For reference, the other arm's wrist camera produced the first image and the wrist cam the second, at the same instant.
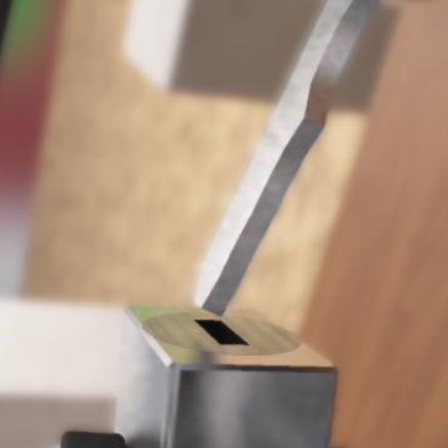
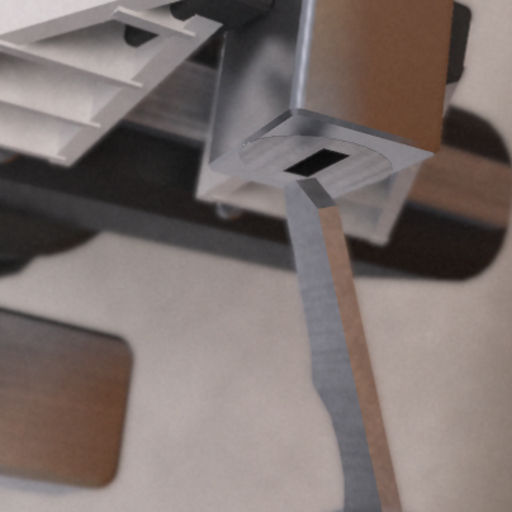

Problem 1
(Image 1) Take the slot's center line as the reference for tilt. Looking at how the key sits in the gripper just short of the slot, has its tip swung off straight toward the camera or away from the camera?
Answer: Its tip has swung 6.2° toward the camera.
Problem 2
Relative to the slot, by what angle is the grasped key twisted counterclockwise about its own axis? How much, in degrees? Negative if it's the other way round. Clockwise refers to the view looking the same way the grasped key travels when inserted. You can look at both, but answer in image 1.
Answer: -1.5
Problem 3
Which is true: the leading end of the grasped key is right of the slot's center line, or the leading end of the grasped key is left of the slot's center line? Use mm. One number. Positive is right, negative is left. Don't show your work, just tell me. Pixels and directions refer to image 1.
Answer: -1
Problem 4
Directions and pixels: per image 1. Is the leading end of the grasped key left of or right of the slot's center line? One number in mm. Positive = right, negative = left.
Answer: -1
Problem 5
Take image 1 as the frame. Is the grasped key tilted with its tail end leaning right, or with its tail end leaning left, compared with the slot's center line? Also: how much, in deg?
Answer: Right, 19.9°
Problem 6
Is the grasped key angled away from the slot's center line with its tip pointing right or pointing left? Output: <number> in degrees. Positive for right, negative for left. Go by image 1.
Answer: -19.9
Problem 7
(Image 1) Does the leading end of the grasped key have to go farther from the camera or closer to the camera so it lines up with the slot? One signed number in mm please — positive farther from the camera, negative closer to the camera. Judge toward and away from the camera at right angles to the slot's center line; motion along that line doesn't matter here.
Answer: 0
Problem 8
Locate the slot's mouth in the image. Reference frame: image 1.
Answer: (220, 332)
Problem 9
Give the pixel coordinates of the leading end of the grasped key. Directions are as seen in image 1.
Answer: (207, 309)
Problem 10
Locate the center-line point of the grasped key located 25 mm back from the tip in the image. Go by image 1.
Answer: (337, 39)
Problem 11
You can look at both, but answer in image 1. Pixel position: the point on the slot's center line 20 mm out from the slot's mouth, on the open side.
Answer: (241, 98)
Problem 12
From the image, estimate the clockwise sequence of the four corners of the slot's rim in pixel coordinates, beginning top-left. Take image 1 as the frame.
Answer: (192, 319), (220, 320), (250, 346), (219, 345)
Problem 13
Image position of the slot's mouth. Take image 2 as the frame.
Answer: (315, 163)
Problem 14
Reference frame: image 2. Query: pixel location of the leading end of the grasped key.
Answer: (299, 181)
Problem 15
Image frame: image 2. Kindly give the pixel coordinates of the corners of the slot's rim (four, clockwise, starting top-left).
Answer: (282, 170), (323, 147), (350, 154), (307, 177)
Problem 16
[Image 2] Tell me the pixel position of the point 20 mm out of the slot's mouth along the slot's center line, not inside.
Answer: (289, 390)
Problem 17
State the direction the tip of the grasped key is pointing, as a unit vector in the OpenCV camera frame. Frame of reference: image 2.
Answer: [-0.21, -0.98, 0.01]
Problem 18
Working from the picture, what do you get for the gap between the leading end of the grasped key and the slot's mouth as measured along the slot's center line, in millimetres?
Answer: 2 mm
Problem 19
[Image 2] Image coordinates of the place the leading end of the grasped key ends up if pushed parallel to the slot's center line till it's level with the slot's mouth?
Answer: (301, 159)
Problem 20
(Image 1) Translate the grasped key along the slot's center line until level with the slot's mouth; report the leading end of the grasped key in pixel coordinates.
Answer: (205, 331)
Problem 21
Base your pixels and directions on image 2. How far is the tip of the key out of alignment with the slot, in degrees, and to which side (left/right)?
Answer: 18.6 degrees, left
